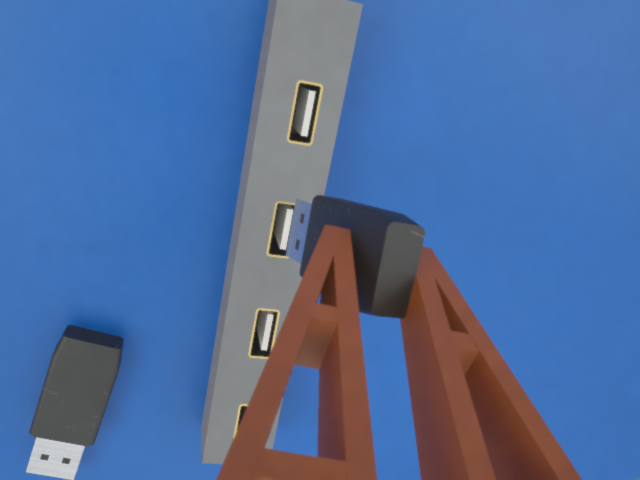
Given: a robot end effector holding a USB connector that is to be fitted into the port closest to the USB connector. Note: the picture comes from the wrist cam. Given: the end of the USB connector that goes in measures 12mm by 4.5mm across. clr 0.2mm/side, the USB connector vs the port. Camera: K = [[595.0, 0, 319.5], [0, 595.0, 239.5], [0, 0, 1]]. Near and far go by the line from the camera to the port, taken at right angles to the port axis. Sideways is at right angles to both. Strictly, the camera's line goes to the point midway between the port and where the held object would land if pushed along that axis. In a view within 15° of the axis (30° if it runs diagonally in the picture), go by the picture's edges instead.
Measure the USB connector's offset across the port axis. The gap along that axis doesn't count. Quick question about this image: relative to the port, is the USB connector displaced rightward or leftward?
It's displaced rightward.

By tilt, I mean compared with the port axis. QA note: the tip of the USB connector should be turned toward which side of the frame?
Right

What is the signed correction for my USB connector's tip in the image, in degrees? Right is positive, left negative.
13°

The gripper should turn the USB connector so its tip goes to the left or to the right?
So the tip goes to the right.

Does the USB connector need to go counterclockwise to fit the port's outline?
Yes

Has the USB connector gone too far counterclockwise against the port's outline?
No

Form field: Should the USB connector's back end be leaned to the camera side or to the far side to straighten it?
The back end should be leaned 4° to the far side.

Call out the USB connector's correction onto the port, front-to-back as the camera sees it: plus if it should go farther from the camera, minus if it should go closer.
+3 mm

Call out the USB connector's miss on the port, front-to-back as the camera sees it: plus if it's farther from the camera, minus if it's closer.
-3 mm
